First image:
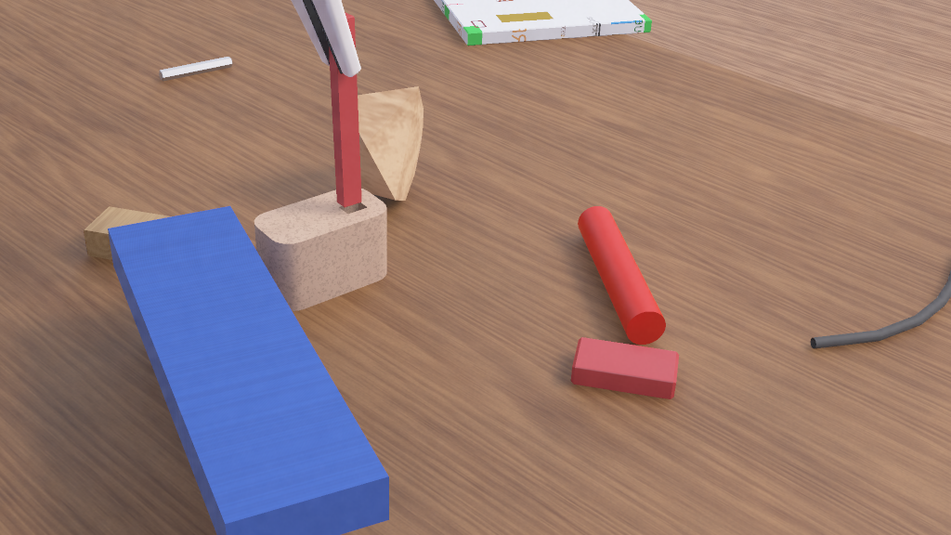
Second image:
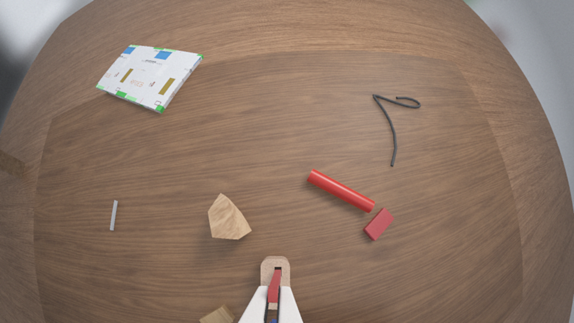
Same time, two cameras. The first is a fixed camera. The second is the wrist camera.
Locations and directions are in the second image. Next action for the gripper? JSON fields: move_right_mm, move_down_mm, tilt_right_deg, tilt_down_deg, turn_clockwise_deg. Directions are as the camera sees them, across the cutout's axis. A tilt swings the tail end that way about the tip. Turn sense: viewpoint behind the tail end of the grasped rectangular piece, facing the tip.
{"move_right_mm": 0.0, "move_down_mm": -1.5, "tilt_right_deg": 2, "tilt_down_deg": 0, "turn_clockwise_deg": 0}
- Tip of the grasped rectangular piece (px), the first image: (349, 202)
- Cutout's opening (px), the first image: (353, 207)
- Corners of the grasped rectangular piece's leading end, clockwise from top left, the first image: (336, 202), (354, 197), (361, 202), (344, 208)
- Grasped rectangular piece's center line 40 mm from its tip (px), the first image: (344, 97)
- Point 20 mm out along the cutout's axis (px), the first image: (352, 157)
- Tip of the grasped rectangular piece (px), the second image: (278, 273)
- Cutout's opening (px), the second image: (278, 271)
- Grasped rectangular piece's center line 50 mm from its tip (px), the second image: (274, 288)
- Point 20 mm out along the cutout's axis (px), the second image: (277, 276)
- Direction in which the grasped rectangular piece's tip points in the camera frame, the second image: [0.00, 0.34, 0.94]
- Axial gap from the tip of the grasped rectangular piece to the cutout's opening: 2.4 mm
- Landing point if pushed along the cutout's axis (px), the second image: (278, 273)
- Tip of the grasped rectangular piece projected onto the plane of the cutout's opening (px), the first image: (349, 208)
